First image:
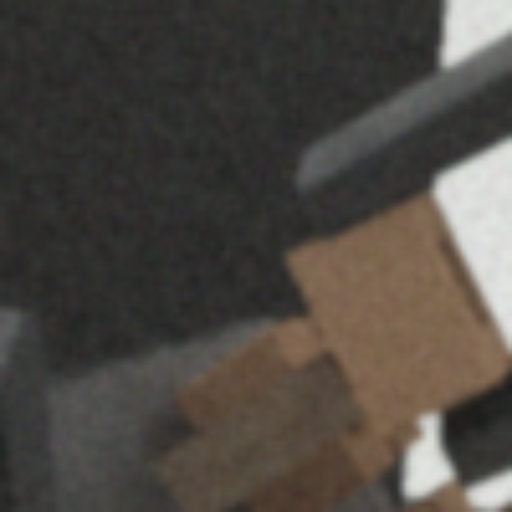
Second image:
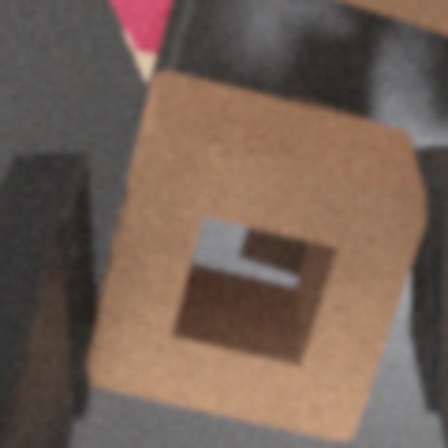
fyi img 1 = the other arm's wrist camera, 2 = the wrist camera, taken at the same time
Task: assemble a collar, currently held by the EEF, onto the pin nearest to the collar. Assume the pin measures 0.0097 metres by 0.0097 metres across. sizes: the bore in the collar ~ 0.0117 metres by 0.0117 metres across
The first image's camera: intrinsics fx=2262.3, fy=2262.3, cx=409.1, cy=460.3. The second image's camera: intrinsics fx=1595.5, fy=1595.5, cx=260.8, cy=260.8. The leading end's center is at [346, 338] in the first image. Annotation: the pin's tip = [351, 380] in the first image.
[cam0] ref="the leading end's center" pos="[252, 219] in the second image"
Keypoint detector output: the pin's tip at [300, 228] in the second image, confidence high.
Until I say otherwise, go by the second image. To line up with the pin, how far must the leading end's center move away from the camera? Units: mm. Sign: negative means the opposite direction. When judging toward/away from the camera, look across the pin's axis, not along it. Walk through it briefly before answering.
The second image: leading end at [252, 219], pin at [300, 228]
The first image: leading end at [346, 338], pin at [351, 380]
Let g be the gap along the axis, d the offset away from the second image's camera, and s the offset to the right in the second image
s ≈ -4.7 mm
In the second image it looks 0.1 mm out along the axis: 0.36 g + 0.93 d + 0.04 s = 0.1
In the first image it looks 2.4 mm out along the axis: 0.98 g - 0.19 d + 0.01 s = 2.4
Solving: g = 2.4 mm, d = -0.6 mm
Answer: 0.6
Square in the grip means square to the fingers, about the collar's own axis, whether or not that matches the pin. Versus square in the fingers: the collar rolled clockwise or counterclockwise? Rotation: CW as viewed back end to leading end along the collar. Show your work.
Across its leading end, its midline runs from [124, 188] to [376, 248]
Square in the fingers, that would run from [121, 221] to [382, 216]
So it's rolled about 16° clockwise
Answer: Clockwise
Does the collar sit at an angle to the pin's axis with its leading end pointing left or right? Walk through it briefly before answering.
Leading end at [252, 219]
10 mm back along its center line: [252, 263]
If it were straight, that would be at [239, 258]
The difference has a component of 14.1 px right
At about 11.24 px/mm, that's 14.1 / 11.24 = 1.3 mm
Its back end leans asin(1.3 / 10) = 7° that way, so its leading end points left
Answer: Left
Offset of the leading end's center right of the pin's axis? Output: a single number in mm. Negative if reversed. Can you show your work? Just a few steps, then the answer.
Leading end at [252, 219], pin at [300, 228]
Gap along the axis ≈ 2.4 mm
Pushed straight on, it lands at [254, 210]
Its miss has a component of 49.2 px left
Scale that way ≈ 10.4 px/mm
Offset = 49.2 / 10.4 = 4.7 mm
Answer: -4.7
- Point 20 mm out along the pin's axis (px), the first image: [485, 292]
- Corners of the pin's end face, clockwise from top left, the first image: [323, 351], [337, 345], [379, 409], [366, 417]
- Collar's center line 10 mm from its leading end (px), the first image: [418, 302]
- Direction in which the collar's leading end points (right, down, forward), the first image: [-0.88, 0.43, 0.19]
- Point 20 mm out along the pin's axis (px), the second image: [281, 312]
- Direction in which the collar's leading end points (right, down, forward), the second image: [-0.01, -0.42, 0.91]
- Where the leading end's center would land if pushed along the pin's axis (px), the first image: [331, 348]
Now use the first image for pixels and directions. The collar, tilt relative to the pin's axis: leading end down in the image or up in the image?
Up
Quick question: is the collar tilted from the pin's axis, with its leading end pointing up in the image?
Yes
